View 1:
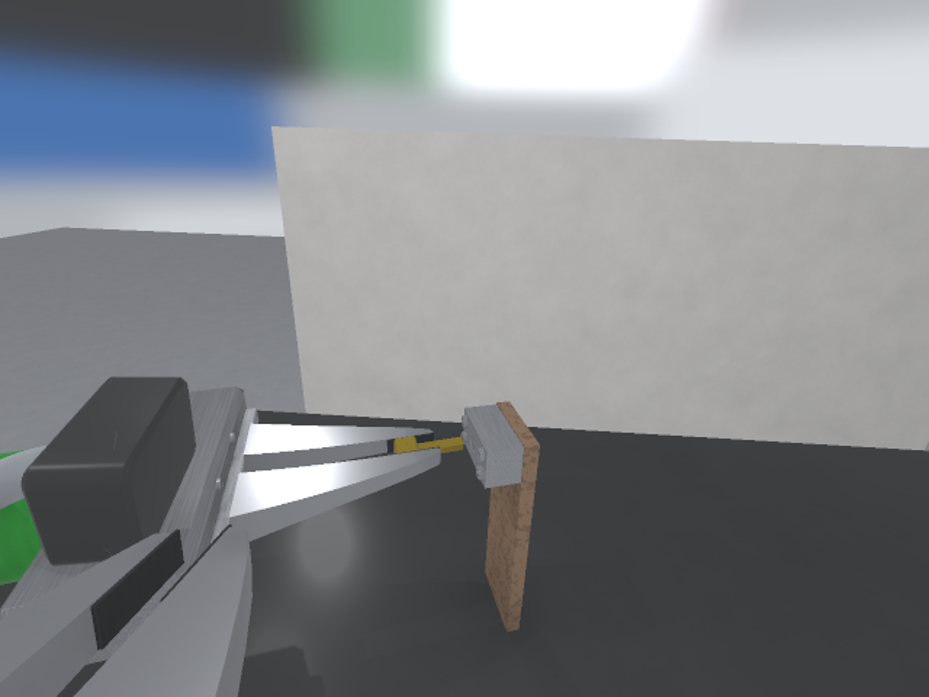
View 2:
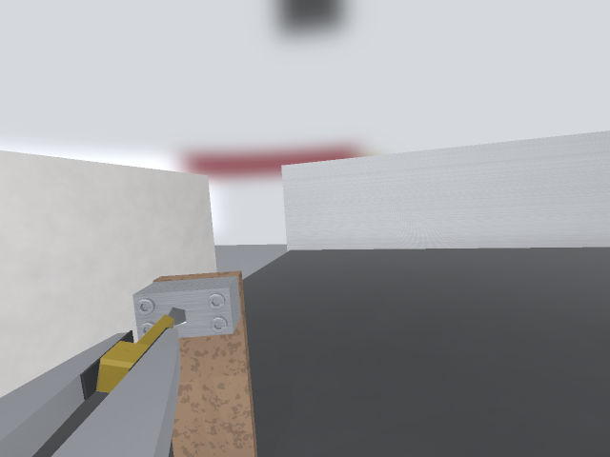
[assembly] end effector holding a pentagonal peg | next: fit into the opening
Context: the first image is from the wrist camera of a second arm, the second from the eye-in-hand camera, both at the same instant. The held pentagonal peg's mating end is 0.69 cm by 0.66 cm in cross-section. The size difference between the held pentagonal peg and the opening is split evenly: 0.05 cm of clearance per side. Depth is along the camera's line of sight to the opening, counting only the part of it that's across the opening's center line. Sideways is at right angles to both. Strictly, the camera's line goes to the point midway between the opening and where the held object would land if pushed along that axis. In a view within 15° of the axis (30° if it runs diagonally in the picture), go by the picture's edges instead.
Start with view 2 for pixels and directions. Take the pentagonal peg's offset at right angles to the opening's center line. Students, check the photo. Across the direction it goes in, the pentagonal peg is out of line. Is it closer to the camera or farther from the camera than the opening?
Farther
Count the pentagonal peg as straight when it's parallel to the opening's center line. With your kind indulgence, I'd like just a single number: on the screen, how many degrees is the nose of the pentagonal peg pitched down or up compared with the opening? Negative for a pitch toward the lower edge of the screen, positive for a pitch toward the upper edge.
+2°
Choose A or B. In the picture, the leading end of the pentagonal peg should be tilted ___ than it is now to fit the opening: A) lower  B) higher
A
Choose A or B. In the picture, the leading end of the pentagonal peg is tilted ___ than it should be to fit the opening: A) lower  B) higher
B
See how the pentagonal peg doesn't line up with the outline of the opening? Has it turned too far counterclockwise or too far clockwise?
clockwise
